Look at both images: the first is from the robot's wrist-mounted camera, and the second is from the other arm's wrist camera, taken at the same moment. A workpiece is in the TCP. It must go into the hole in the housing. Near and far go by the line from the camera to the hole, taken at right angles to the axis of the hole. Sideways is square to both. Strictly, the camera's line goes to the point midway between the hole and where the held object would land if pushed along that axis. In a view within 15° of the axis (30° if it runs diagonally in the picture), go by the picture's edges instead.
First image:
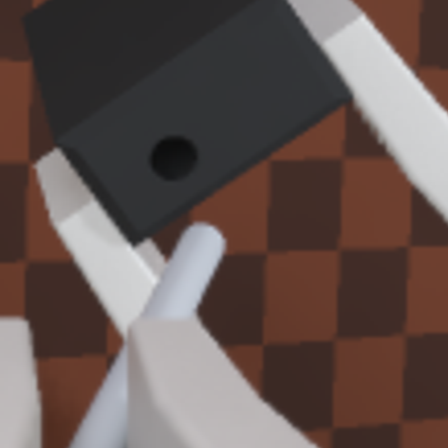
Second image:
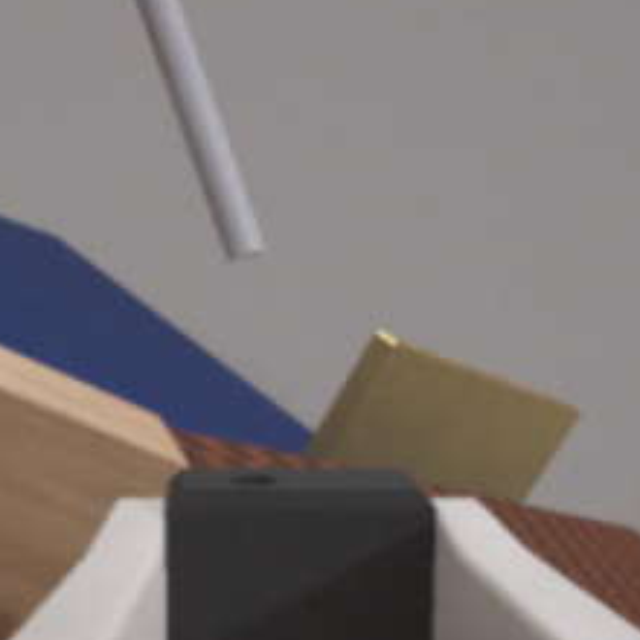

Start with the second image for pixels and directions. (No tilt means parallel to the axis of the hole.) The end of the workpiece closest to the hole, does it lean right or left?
It leans right.
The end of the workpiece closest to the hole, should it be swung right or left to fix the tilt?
It should be swung left.
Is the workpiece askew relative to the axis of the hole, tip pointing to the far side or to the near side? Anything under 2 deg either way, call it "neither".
Near side
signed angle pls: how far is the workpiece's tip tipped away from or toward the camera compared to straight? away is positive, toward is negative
-7.3°
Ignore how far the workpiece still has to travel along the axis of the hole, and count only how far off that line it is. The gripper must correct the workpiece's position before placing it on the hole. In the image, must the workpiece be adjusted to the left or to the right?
To the right
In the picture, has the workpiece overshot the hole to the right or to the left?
It has overshot to the left.
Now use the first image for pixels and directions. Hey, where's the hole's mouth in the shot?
(173, 159)
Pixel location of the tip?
(202, 243)
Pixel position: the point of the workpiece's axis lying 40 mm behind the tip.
(101, 442)
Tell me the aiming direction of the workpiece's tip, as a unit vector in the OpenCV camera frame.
[0.32, -0.42, 0.85]
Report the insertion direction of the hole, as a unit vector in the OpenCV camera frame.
[-0.03, -0.36, 0.93]
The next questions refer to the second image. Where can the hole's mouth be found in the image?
(252, 479)
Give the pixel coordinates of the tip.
(246, 256)
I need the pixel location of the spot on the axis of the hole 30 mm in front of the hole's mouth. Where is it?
(253, 216)
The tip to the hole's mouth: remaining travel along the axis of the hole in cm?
2.56 cm
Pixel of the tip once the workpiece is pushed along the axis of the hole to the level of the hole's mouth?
(245, 480)
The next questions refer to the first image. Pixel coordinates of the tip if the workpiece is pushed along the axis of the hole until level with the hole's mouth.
(169, 165)
